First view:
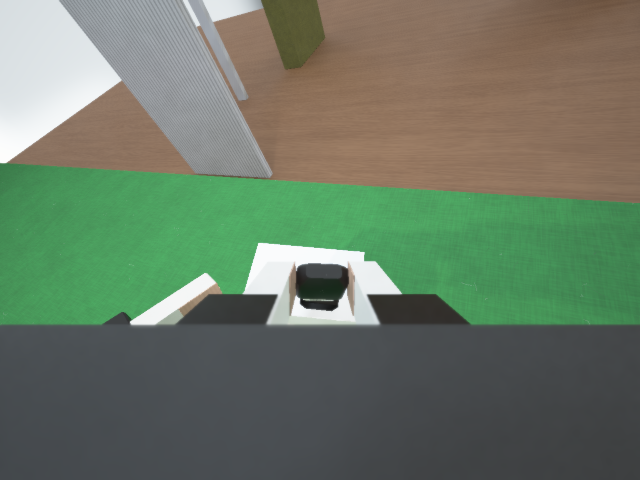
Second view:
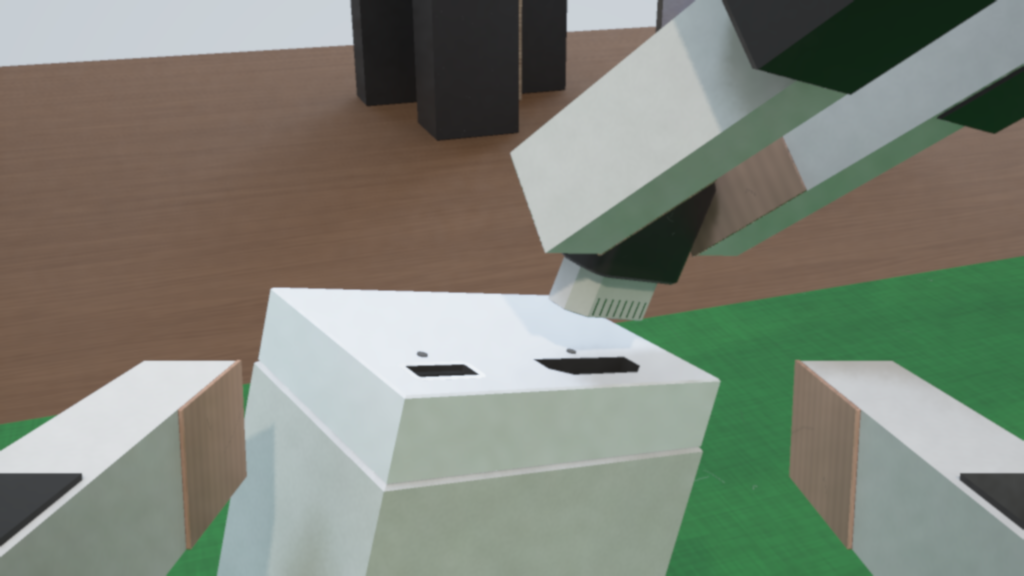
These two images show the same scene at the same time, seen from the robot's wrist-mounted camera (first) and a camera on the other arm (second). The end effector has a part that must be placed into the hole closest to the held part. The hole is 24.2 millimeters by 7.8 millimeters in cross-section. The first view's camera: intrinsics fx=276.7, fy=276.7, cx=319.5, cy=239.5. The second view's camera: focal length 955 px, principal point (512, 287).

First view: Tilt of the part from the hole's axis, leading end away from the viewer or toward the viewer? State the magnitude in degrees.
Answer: 6° away

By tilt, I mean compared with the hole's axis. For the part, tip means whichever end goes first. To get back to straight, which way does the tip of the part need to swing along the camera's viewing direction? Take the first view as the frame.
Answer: Toward the camera

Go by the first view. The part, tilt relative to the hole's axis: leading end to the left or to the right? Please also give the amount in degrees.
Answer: 4° left

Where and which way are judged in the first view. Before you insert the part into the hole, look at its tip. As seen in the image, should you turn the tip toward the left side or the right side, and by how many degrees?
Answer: The right side, 4 degrees

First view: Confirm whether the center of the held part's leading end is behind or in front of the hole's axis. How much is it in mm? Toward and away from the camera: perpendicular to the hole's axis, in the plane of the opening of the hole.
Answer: 1.1 mm behind

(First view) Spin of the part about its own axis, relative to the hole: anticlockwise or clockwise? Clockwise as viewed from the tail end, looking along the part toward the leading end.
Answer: Anticlockwise

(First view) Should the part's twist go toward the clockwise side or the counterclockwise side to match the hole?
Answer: clockwise
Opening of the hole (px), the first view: (318, 303)
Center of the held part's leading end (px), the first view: (318, 294)
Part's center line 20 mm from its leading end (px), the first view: (321, 281)
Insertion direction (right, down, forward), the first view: [-0.01, 0.59, 0.81]
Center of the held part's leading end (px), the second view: (601, 311)
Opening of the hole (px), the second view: (593, 365)
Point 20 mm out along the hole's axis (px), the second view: (619, 266)
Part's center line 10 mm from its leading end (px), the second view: (621, 262)
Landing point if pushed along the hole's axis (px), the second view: (587, 363)
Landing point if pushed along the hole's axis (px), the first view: (318, 302)
